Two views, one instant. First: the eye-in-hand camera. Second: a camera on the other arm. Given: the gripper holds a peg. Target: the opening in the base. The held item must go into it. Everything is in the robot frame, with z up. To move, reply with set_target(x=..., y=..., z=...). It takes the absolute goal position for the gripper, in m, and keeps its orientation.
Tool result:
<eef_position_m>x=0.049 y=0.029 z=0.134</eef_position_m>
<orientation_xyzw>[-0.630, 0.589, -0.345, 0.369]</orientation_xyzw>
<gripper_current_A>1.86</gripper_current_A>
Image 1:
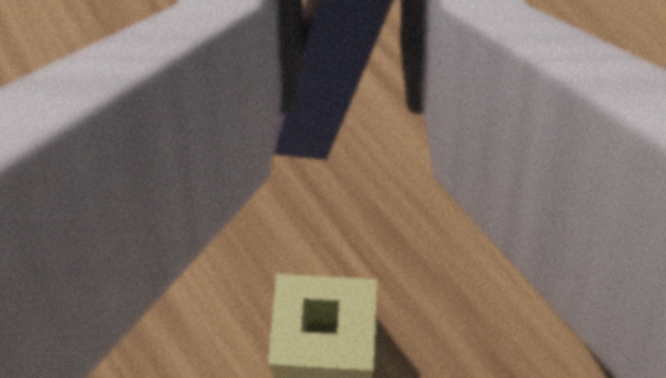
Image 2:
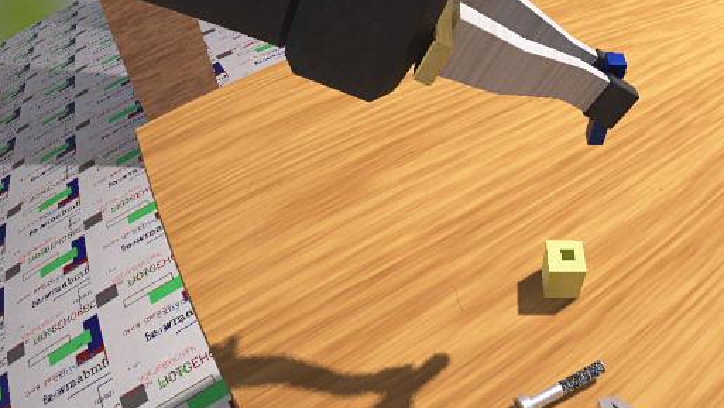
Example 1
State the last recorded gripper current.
1.86 A

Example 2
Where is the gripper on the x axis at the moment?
0.049 m

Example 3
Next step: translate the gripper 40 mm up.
set_target(x=0.049, y=0.029, z=0.174)
